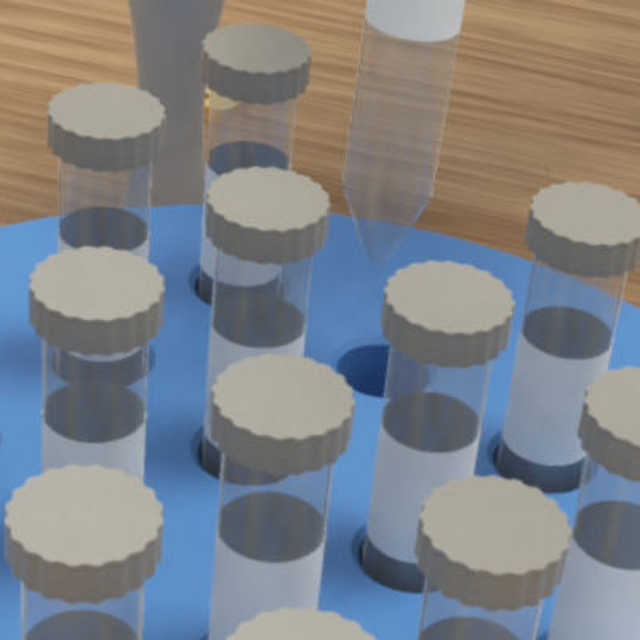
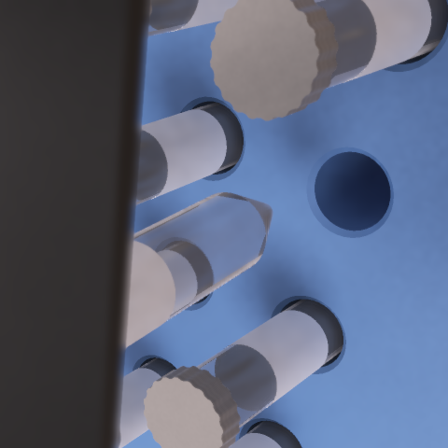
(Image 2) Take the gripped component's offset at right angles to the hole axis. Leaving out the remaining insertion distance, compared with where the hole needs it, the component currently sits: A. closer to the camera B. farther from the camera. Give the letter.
B

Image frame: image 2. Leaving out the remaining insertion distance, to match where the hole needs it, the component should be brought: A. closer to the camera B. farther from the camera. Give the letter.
A

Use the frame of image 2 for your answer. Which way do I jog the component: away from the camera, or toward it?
toward

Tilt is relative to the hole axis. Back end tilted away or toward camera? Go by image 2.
toward

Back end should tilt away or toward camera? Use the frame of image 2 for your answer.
away

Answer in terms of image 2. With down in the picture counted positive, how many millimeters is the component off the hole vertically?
-4.1 mm

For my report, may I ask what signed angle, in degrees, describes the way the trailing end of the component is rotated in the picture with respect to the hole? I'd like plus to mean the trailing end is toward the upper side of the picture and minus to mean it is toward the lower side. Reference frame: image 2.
-2°

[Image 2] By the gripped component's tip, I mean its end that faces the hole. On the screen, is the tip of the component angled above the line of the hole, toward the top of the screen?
Yes

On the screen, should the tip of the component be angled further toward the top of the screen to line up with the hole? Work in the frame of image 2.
No
